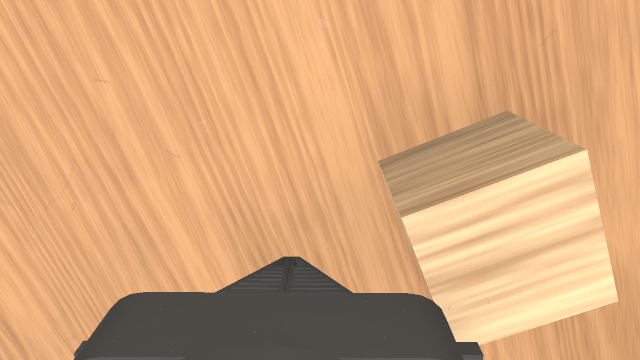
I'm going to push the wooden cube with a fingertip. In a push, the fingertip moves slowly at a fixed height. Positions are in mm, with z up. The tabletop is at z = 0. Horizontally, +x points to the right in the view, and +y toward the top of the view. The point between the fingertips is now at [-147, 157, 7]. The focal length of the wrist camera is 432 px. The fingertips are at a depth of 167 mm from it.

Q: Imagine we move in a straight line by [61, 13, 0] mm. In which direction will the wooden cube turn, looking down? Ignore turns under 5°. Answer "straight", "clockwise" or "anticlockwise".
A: anticlockwise

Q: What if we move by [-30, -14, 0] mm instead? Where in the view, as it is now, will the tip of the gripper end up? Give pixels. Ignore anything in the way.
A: [216, 297]
